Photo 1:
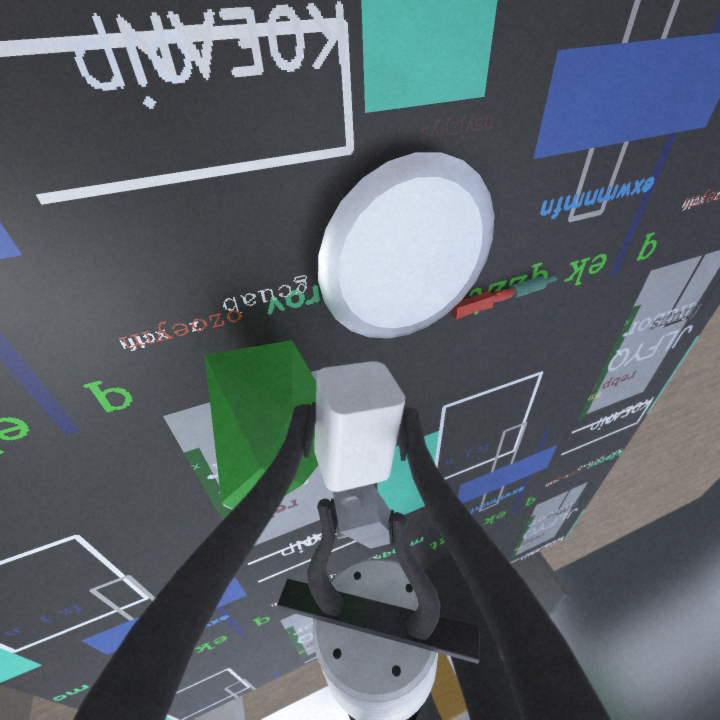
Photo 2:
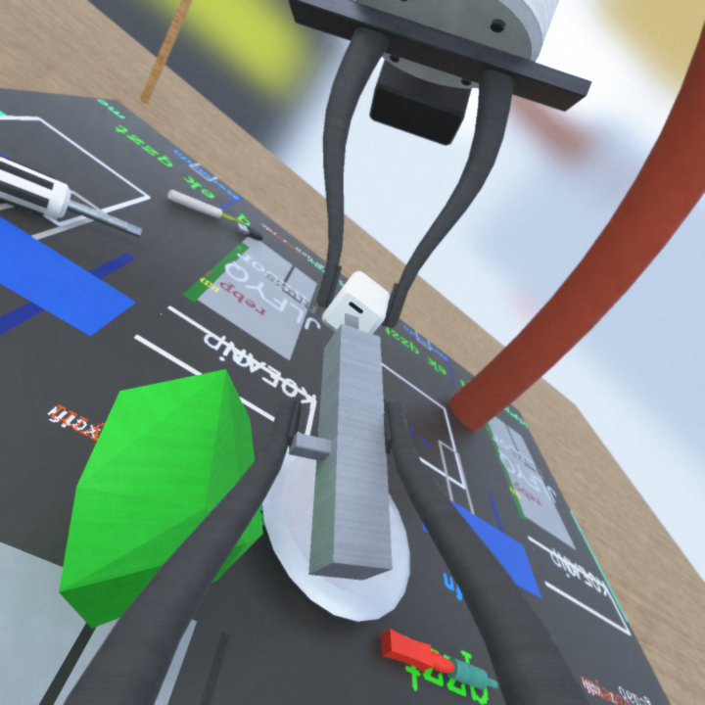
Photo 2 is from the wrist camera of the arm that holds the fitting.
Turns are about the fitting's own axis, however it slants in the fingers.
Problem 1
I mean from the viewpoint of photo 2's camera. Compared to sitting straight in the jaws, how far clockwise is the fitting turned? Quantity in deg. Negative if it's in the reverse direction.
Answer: 24

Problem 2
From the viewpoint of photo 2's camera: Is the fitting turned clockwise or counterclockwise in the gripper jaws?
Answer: Clockwise

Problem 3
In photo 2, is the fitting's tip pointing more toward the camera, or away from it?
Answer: Away
